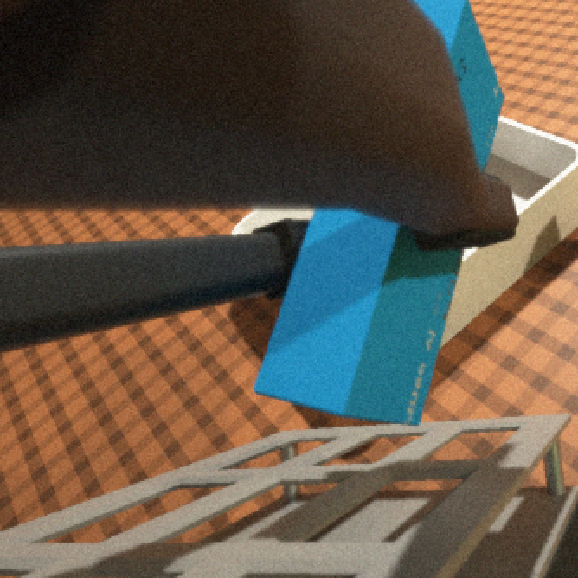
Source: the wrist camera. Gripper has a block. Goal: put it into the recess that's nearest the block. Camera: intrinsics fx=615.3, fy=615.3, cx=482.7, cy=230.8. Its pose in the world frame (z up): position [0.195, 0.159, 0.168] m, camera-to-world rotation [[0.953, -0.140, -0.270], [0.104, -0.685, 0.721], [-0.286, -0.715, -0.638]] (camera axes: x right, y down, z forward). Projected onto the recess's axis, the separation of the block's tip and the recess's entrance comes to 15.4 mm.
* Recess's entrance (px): (391, 498)
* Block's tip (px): (346, 412)
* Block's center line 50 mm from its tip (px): (420, 159)
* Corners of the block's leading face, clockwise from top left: (256, 393), (349, 408), (416, 426), (340, 416)
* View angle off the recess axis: 75 degrees
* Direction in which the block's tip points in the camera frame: [-0.24, 0.93, -0.28]
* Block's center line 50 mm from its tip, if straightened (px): (325, 140)
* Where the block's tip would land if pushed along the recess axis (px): (352, 502)
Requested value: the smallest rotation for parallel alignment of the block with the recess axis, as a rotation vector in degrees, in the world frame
[14, -11, 12]
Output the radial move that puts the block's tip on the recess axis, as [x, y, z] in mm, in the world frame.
[6.5, 1.2, -1.4]
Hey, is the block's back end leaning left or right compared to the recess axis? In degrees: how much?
Right, 21 degrees
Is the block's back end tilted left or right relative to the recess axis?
Right
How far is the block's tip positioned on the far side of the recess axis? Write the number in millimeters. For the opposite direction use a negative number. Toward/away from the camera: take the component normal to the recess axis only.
1.5
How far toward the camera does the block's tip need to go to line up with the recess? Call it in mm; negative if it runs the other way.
1.5
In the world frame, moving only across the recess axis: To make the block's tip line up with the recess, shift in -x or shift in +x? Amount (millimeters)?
+x, 6.5 mm
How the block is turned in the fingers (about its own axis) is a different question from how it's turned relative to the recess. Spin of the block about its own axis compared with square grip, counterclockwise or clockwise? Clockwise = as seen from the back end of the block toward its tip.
Counterclockwise
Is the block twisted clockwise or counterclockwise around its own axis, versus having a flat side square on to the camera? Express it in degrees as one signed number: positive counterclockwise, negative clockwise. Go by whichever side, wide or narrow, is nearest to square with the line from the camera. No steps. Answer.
-25
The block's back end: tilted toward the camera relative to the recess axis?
No
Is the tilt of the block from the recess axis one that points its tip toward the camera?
Yes
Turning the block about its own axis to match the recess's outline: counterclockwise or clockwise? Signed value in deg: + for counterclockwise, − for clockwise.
-2
